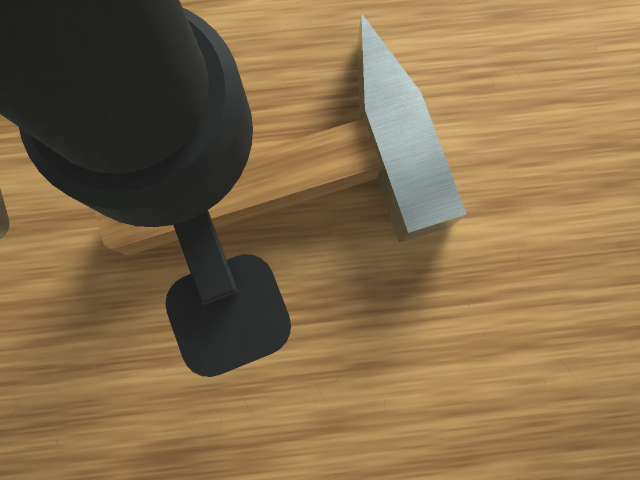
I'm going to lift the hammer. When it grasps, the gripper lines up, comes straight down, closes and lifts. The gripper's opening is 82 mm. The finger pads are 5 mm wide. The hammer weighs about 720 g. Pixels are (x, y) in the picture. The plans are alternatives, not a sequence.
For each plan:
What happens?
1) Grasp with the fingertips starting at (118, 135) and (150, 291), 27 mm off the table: The fingers miss it, and close on air.
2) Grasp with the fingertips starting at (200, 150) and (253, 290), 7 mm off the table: It swings in the fingers, since they grip too far from its center of mass.
